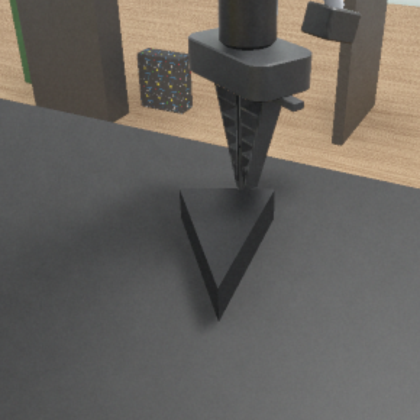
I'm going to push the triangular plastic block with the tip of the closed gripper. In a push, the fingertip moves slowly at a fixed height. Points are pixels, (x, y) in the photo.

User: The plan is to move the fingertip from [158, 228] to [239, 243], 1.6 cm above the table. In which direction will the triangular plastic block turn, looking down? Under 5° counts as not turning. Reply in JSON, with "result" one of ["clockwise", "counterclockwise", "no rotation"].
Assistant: {"result": "counterclockwise"}
